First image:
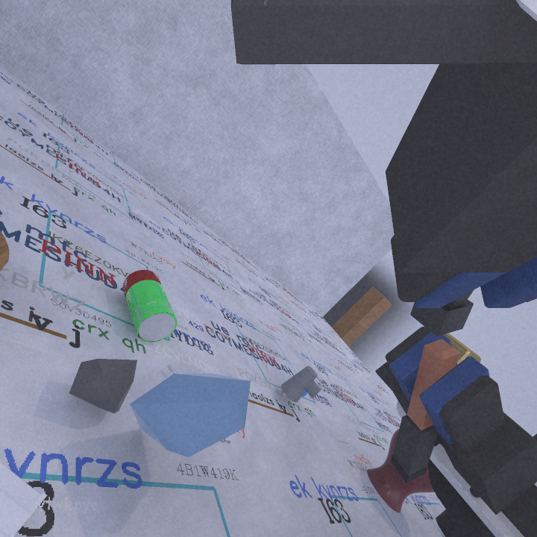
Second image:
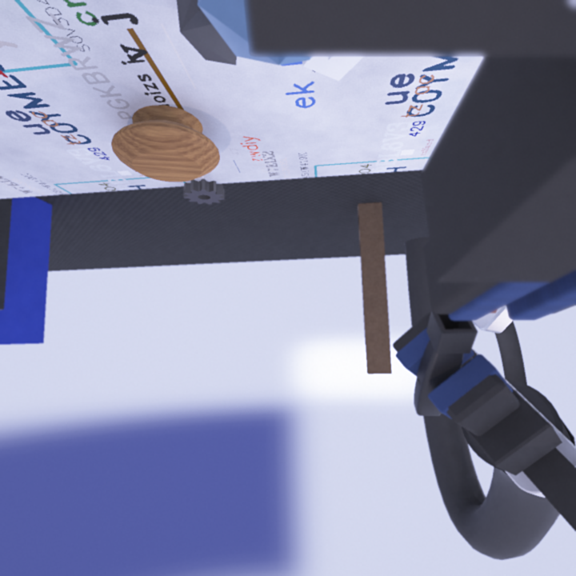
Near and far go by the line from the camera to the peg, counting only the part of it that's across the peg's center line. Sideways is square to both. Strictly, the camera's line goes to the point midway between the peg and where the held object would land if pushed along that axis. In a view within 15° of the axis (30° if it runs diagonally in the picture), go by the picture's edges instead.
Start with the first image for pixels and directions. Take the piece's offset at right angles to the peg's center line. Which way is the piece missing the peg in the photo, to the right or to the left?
It's missing it to the left.
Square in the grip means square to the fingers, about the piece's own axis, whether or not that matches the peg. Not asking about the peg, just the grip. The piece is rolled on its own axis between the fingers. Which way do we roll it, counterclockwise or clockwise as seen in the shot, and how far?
Clockwise, 23.2°
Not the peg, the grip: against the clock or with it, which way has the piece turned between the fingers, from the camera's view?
against
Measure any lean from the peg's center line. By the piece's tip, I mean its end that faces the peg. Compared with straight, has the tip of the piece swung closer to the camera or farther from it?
closer
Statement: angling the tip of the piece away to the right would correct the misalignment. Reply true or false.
true
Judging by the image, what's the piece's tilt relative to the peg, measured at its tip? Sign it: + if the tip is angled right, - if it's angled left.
-4.8°
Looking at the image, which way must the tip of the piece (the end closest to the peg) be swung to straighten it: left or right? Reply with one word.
right
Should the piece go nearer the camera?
No
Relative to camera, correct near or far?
Far
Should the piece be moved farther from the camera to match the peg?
Yes
